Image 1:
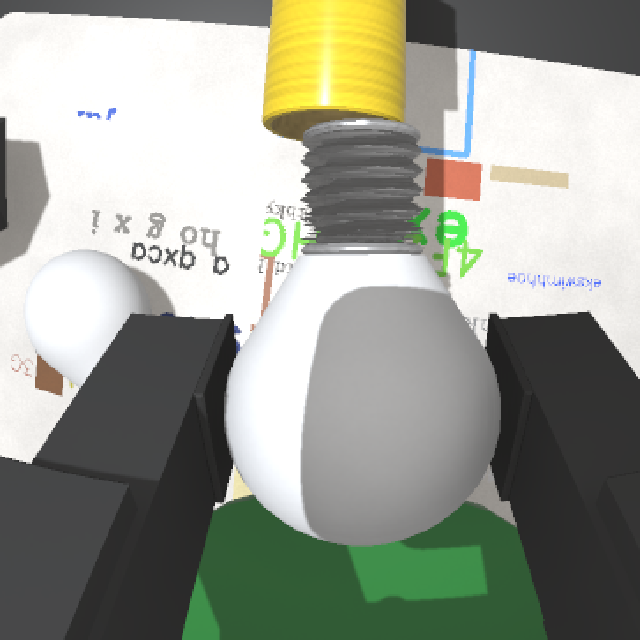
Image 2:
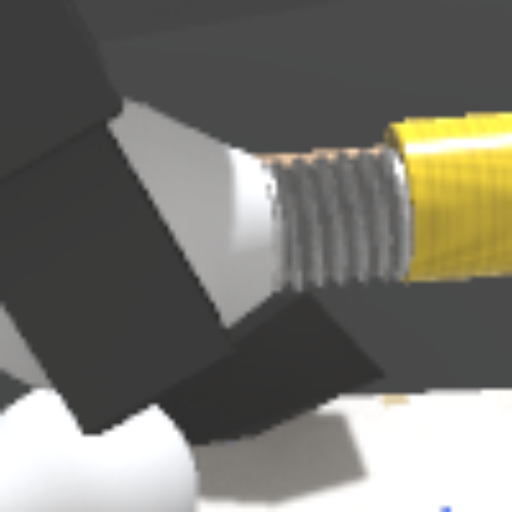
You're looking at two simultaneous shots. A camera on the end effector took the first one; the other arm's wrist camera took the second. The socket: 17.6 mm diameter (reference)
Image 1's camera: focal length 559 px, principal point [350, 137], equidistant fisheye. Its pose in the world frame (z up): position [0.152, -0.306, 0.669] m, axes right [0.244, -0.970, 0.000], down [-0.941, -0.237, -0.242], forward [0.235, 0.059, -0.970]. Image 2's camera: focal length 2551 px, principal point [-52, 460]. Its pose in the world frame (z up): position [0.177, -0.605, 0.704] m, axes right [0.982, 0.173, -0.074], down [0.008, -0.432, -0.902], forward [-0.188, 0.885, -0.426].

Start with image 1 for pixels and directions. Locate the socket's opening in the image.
[333, 129]
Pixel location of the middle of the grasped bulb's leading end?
[361, 132]
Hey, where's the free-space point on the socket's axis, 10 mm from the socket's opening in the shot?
[330, 200]
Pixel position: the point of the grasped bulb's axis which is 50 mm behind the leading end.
[362, 486]
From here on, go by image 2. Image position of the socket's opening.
[395, 203]
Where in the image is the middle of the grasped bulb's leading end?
[398, 212]
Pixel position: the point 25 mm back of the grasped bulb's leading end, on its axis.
[198, 234]
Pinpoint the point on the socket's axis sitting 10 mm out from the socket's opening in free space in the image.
[315, 209]
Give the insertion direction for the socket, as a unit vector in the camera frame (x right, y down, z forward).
[1.00, -0.08, 0.00]
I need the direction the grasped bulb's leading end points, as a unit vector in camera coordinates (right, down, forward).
[0.99, -0.11, 0.03]
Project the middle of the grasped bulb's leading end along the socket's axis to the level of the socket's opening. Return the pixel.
[401, 212]
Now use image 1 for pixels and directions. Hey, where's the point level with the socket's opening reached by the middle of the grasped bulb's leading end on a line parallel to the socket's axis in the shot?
[362, 129]
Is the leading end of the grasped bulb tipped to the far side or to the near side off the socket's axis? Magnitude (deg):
near side, 0.8°
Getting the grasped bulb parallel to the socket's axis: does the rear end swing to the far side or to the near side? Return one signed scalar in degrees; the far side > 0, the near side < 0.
-0.8
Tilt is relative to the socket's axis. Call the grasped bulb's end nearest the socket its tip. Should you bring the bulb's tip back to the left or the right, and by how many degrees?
The right, 2.0°
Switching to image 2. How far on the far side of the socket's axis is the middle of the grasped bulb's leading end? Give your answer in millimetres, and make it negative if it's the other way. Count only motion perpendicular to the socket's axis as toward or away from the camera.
-3.9
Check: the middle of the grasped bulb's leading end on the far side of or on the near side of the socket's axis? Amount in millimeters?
near side, 3.9 mm
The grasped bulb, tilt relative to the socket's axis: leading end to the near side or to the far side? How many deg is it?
far side, 1.6°
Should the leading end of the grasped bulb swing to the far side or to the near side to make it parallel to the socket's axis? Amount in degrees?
near side, 1.6°
